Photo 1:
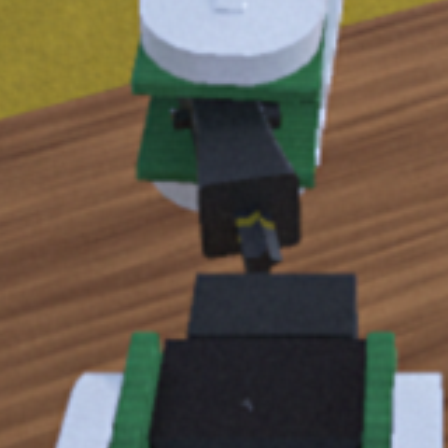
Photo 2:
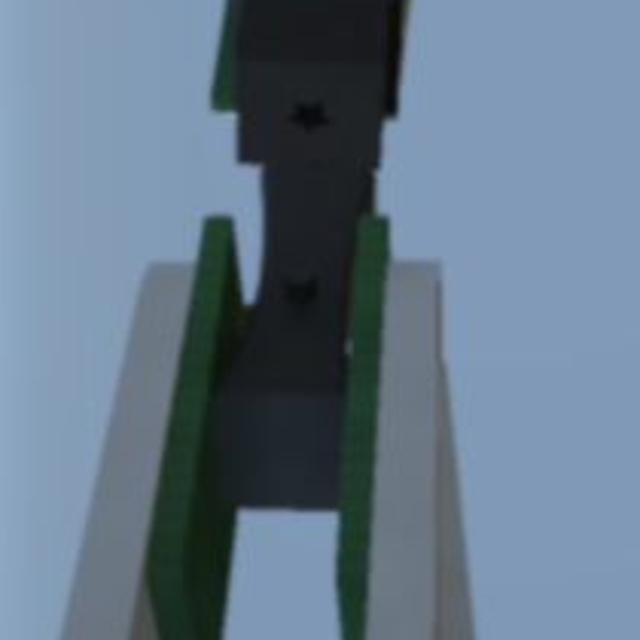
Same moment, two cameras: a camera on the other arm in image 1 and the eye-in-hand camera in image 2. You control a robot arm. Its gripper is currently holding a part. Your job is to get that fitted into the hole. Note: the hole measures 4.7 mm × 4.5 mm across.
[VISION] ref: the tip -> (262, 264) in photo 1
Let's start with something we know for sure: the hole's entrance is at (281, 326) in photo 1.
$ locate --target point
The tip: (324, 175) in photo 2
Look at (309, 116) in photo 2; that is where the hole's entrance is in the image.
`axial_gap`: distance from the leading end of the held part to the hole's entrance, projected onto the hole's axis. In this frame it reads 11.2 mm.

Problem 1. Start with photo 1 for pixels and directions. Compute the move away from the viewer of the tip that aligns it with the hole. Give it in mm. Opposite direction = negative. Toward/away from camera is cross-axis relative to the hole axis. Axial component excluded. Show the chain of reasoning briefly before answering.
Photo 1: tip at (262, 264), hole at (281, 326)
Photo 2: tip at (324, 175), hole at (309, 116)
Let g be the gap along the axis, d the offset away from photo 1's camera, and s the offset to the right in photo 1
s ≈ -2.5 mm
In photo 1 it looks 6.1 mm out along the axis: 0.7 g - 0.71 d - 0.01 s = 6.1
In photo 2 it looks 2.0 mm across the axis (right is positive): 0.98 d + 0.21 s = 2.0
Solving: g = 11.3 mm, d = 2.6 mm
Answer: -2.6
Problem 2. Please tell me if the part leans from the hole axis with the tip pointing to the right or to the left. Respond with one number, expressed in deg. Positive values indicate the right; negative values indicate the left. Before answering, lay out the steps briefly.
Tip at (262, 264)
20 mm back along its center line: (232, 144)
If it were straight, that would be at (276, 143)
The difference has a component of 44.0 px to the left
At about 9.04 px/mm, that's 44.0 / 9.04 = 4.9 mm
Its rear end leans asin(4.9 / 20) = 14° that way, so its tip points to the right
Answer: 14
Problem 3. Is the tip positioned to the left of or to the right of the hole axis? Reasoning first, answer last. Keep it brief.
Tip at (262, 264), hole at (281, 326)
Gap along the axis ≈ 11.2 mm
Pushed straight in, it lands at (253, 342)
Its miss has a component of 25.9 px to the left
Scale that way ≈ 10.42 px/mm
Offset = 25.9 / 10.42 = 2.5 mm
Answer: Left
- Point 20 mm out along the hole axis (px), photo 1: (294, 192)
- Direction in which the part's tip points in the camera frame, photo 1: [0.24, 0.62, -0.74]
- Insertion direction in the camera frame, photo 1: [0.00, 0.63, -0.78]
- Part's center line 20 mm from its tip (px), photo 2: (306, 295)
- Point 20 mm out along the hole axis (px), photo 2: (293, 264)
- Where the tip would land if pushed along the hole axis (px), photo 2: (331, 96)
